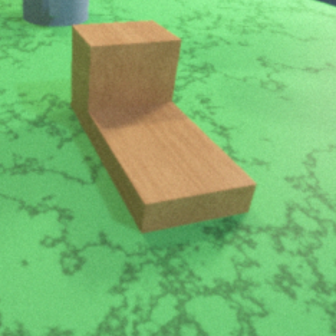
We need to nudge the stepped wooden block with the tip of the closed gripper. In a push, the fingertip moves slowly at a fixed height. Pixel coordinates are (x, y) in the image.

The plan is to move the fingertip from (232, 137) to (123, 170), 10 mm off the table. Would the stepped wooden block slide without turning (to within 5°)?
No
